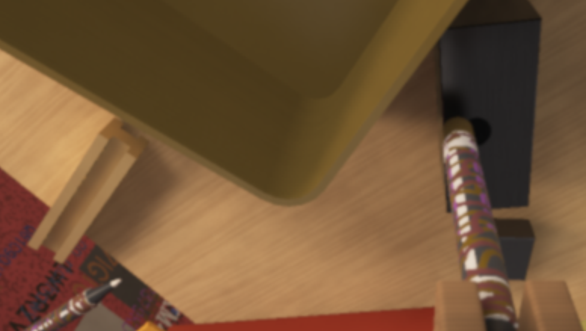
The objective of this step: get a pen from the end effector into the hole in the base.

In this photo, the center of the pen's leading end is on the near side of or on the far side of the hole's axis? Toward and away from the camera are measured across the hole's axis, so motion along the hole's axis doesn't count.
Near side
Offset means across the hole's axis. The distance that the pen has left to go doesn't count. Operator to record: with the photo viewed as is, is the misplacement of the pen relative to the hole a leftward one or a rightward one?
Leftward
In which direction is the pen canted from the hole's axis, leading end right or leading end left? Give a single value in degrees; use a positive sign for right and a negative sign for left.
0
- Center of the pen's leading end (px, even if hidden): [456, 130]
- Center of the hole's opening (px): [475, 132]
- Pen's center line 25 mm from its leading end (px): [463, 169]
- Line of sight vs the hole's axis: 26 deg
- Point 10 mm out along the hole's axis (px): [479, 145]
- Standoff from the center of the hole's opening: 0.007 m
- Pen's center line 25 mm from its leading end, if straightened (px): [463, 168]
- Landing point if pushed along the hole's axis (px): [454, 122]
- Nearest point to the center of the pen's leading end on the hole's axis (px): [478, 140]
